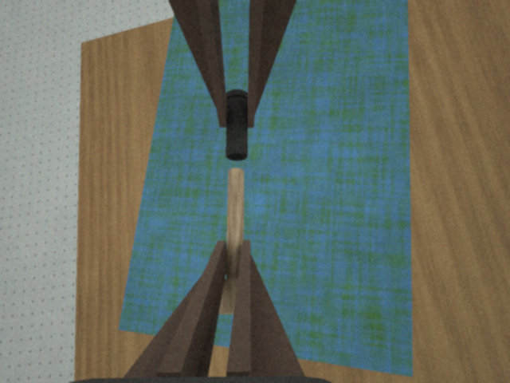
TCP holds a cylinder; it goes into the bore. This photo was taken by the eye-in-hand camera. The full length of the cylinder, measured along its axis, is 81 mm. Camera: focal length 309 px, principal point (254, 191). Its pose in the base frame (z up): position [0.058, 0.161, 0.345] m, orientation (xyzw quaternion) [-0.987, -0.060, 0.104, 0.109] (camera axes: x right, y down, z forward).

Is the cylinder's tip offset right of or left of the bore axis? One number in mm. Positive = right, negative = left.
0

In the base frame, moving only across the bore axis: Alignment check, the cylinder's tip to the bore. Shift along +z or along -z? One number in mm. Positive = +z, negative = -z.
5

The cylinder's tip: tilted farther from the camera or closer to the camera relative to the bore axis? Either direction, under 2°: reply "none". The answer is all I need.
Farther

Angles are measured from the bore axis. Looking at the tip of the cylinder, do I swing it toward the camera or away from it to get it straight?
Toward

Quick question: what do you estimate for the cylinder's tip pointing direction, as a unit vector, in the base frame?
[-0.19, 0.97, -0.16]

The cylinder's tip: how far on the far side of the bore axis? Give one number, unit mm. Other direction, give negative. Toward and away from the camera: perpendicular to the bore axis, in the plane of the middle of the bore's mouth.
5

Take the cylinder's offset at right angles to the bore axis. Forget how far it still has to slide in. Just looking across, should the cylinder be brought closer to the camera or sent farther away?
closer

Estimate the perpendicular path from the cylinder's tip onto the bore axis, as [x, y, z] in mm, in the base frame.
[1.3, 0.5, 4.7]

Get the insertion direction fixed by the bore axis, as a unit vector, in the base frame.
[-0.16, 0.99, -0.06]
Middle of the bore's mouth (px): (236, 157)
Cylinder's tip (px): (236, 171)
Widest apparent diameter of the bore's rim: 18 px
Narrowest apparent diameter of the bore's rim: 7 px
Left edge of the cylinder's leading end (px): (228, 171)
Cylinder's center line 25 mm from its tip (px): (235, 209)
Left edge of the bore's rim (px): (227, 156)
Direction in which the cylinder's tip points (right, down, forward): [-0.01, -0.92, 0.39]
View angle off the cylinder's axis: 63°
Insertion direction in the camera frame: [0.00, -0.96, 0.29]
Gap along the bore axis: 8 mm
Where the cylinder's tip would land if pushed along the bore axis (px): (236, 160)
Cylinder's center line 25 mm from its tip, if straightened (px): (235, 211)
